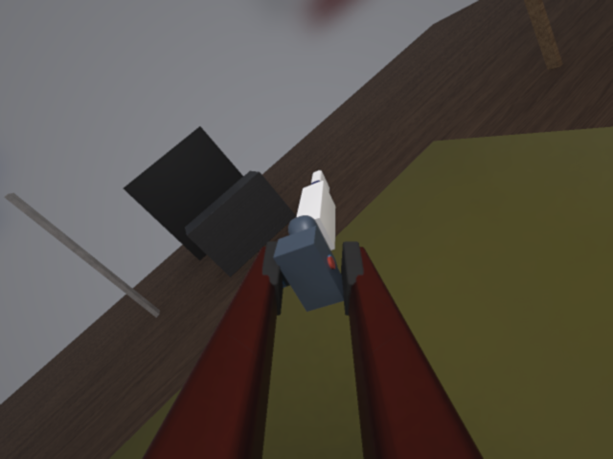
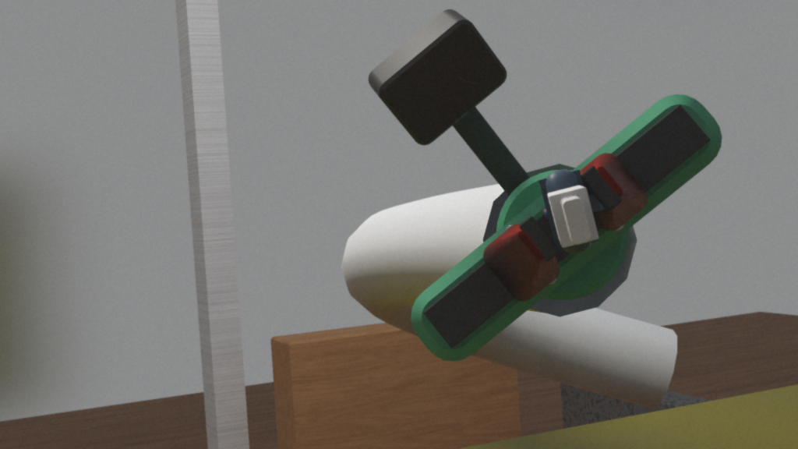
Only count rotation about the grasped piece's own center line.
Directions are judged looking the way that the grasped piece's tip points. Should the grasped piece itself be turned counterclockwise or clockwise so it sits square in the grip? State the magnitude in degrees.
24.8 degrees clockwise
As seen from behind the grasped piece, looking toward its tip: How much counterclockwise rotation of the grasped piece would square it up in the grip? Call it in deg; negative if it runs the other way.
-24.8
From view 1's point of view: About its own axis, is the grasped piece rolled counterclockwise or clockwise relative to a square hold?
Counterclockwise
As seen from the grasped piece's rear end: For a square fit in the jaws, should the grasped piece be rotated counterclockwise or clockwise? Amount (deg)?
24.8 degrees clockwise
